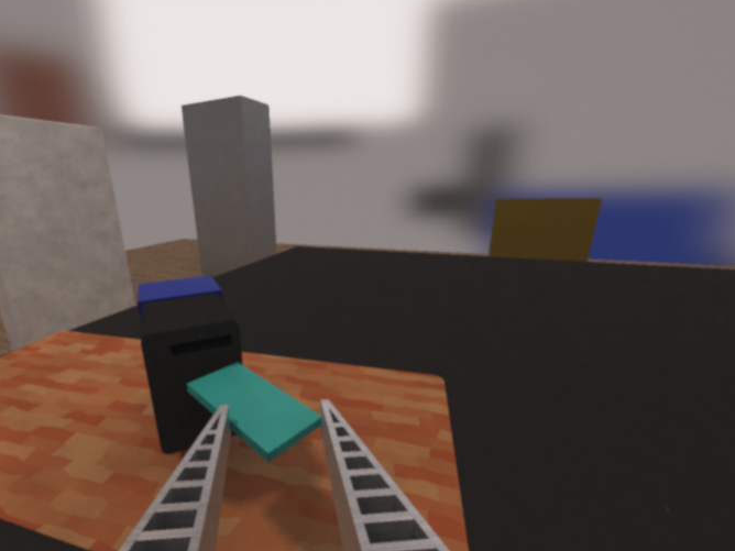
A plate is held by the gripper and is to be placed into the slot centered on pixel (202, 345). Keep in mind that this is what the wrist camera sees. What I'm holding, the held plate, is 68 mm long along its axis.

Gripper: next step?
Swing the plate's rear end 20.4° left and 7.6° towards the camera, pivoting on its tip. Shift the plate 16 mm towards the camera. Then guide it straight in.
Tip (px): (213, 376)
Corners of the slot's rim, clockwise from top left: (169, 345), (231, 334), (232, 344), (171, 356)
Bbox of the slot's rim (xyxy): [169, 334, 232, 356]
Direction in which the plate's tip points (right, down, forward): [-0.70, -0.26, 0.67]
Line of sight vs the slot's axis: 24.7°
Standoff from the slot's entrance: 11 mm
